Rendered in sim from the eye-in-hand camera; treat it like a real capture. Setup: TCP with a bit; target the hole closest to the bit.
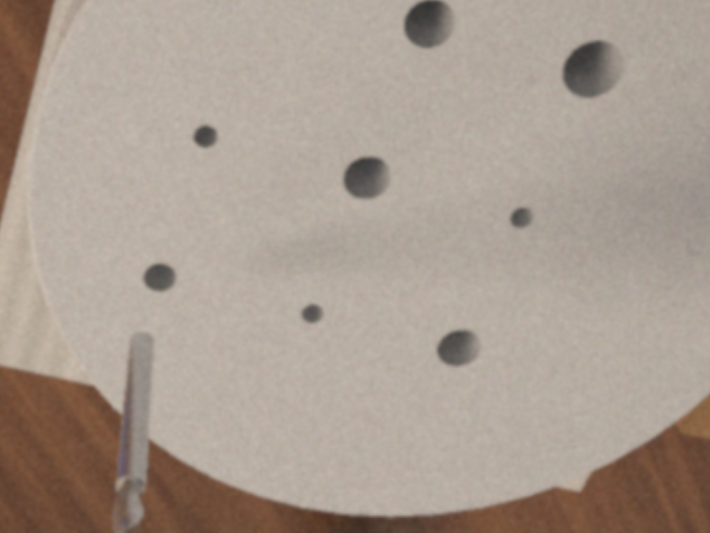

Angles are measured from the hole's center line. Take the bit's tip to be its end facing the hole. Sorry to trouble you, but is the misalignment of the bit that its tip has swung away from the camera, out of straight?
No

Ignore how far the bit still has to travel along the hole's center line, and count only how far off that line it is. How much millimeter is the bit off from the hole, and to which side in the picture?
2 mm to the left

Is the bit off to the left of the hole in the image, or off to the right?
It's off to the left.

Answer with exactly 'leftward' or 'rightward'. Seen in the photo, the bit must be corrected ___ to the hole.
rightward
